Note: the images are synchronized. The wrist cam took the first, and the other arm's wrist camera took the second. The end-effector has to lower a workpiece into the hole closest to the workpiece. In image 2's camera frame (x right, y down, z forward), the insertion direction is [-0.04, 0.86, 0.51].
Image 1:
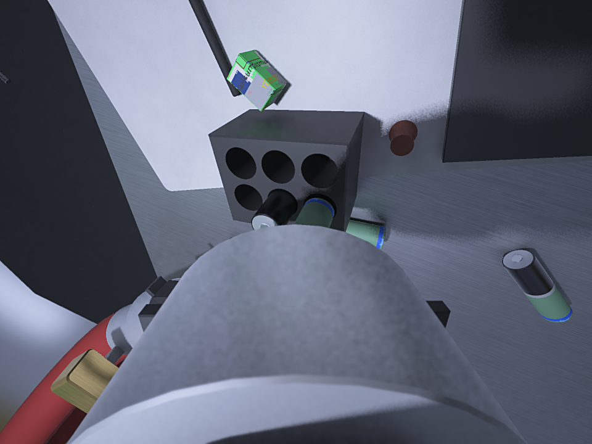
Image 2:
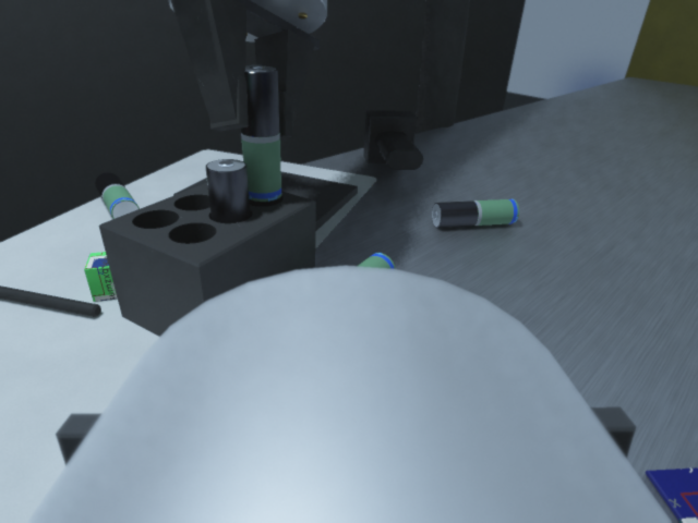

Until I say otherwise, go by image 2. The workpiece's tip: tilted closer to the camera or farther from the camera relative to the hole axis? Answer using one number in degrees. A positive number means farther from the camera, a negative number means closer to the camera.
0.0
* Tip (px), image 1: (318, 210)
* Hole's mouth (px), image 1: (319, 208)
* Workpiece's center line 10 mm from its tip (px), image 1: (314, 219)
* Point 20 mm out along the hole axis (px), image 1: (311, 226)
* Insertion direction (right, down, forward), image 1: [0.34, -0.61, 0.72]
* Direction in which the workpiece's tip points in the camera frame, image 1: [0.33, -0.61, 0.72]
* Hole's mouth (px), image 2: (263, 198)
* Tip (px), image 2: (263, 194)
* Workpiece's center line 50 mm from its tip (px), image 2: (259, 108)
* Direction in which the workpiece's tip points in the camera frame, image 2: [-0.04, 0.86, 0.51]
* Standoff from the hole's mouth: 2 mm
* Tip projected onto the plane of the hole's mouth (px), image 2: (264, 198)
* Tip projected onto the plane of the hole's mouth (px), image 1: (319, 208)
